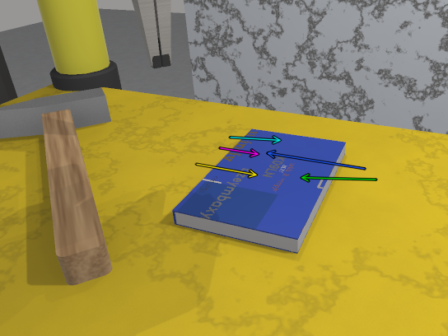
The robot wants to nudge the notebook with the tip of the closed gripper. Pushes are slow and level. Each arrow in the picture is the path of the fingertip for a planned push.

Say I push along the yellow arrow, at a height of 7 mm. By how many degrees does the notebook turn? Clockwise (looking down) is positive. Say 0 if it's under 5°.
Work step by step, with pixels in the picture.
The push goes from (196, 164) to (256, 174).
In the picture, it goes mostly right.
The center of mass is at (269, 178).
The push's line passes through the center of mass.
Pushing right, through the center of mass, slides it with almost no turn.
Answer: 0
